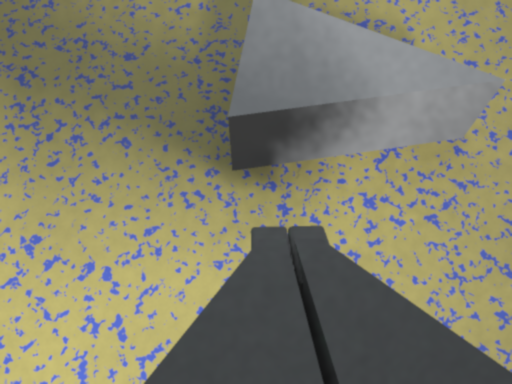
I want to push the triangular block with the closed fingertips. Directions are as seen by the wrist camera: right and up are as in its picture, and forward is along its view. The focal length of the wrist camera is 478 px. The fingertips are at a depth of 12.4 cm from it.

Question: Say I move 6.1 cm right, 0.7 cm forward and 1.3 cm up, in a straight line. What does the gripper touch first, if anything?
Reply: Nothing
